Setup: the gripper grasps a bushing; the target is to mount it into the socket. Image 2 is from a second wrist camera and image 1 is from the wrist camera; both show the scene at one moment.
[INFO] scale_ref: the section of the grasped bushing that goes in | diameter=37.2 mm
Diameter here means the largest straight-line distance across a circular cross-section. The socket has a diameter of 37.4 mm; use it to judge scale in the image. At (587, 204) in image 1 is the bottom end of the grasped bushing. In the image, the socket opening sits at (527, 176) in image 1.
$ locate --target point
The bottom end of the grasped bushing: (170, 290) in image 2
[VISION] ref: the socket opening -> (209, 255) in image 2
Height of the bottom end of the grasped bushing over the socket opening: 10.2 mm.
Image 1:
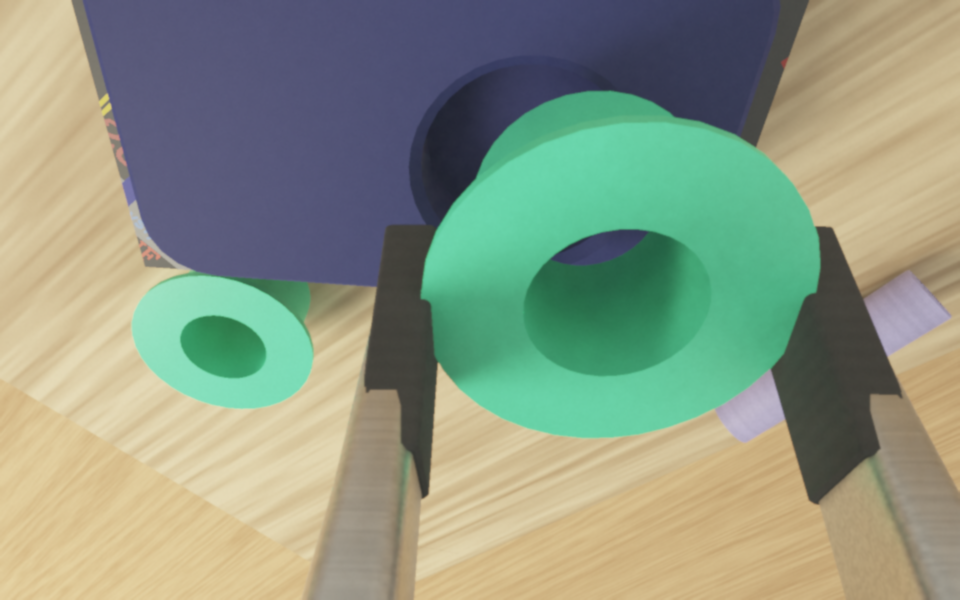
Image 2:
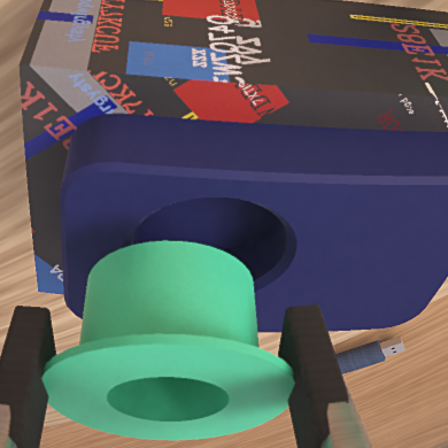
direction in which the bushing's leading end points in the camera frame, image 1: [0.00, -0.61, 0.79]
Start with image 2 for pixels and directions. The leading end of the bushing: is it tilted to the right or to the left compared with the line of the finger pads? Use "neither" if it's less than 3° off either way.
neither
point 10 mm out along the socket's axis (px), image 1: (530, 204)
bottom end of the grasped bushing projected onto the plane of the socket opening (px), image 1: (580, 175)
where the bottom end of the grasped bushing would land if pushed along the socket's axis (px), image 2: (170, 255)
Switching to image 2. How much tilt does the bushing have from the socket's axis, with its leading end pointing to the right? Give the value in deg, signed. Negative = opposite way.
1
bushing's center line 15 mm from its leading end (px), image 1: (601, 255)
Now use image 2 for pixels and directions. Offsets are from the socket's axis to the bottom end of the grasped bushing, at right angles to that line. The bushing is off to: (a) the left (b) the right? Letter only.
a
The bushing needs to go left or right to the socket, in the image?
Right
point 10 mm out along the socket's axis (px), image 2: (211, 290)
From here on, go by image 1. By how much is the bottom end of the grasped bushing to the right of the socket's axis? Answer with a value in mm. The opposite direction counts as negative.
9
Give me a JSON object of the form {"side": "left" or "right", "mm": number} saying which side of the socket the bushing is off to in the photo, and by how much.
{"side": "right", "mm": 9}
